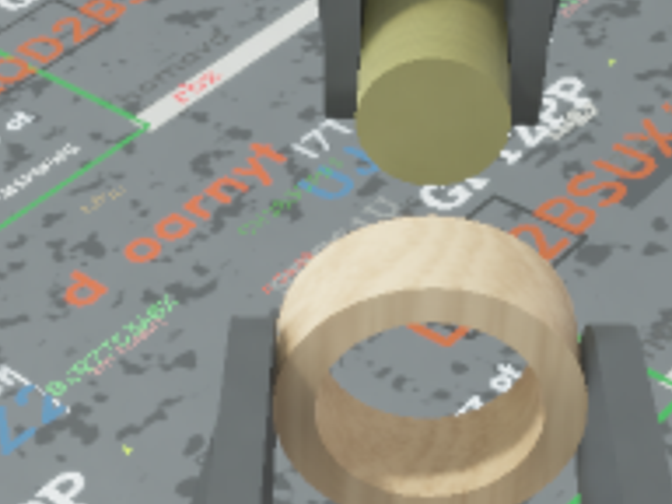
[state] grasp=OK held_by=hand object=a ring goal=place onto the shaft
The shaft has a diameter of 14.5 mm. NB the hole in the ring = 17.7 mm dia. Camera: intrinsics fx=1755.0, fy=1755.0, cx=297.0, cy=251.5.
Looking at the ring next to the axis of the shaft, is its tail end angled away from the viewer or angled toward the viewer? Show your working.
If it were straight, the ring would be seen about 41° from end-on
It's seen about 39° from end-on
Its tail end leans 41 - 39 = 2° toward the viewer, so its leading end points away from the viewer
=> Toward
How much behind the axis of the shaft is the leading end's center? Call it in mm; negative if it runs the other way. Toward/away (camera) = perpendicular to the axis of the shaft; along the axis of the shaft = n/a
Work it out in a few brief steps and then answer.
Leading end at (426, 336), shaft at (432, 123)
Gap along the axis ≈ 27.7 mm
Pushed straight on, it lands at (430, 141)
Its miss has a component of 17.2 px away from the viewer
Scale that way ≈ 8.81 px/mm
Offset = 17.2 / 8.81 = 2.0 mm
=> 2.0
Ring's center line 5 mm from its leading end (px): (428, 375)
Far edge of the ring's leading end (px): (424, 446)
